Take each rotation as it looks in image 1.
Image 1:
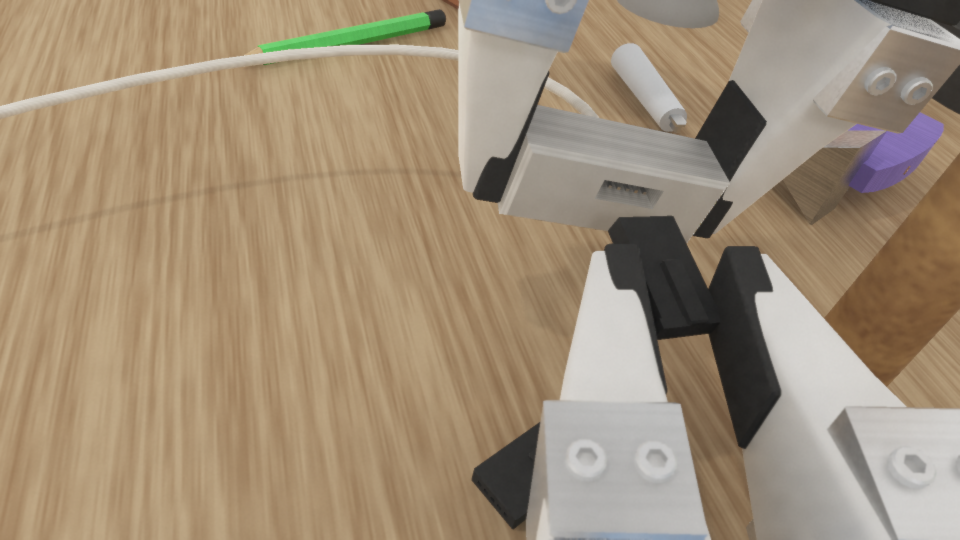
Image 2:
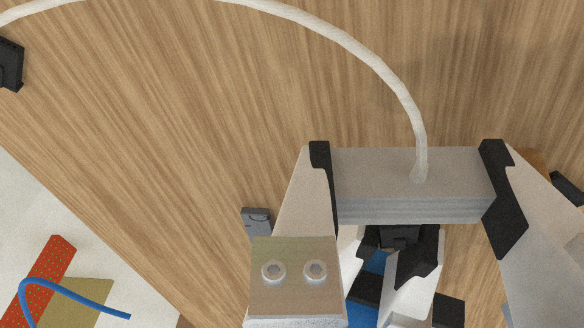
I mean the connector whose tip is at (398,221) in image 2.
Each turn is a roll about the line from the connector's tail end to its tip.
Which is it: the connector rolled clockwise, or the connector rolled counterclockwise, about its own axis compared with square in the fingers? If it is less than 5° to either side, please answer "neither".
Clockwise
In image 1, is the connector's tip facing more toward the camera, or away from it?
Away
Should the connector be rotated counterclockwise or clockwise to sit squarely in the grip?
Counterclockwise
